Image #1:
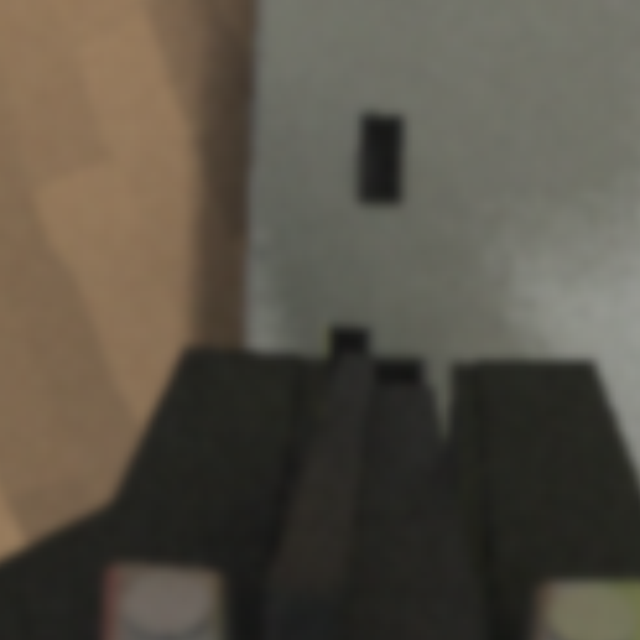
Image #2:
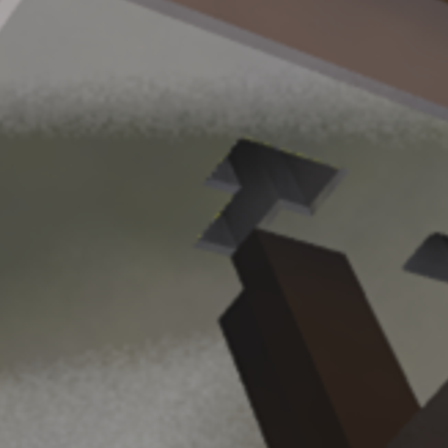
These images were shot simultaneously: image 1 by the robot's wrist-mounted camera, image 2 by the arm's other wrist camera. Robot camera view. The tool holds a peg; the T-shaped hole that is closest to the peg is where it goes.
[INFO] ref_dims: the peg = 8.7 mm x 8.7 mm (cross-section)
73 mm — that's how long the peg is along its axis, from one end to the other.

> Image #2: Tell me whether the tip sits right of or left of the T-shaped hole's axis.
left

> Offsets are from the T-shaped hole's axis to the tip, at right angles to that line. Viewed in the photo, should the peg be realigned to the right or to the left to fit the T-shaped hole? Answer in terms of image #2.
Right

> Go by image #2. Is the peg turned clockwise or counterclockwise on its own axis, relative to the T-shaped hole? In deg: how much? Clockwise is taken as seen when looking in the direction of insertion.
clockwise, 1°

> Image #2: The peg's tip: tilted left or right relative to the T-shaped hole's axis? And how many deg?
0°
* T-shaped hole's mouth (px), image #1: [375, 375]
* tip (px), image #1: [387, 397]
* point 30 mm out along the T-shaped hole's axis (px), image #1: [369, 431]
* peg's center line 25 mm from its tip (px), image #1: [385, 450]
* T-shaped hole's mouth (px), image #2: [256, 203]
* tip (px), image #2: [263, 277]
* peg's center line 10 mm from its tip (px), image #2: [310, 385]
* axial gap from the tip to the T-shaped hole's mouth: 7 mm
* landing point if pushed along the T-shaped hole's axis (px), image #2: [235, 212]
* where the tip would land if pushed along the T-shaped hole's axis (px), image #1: [387, 386]
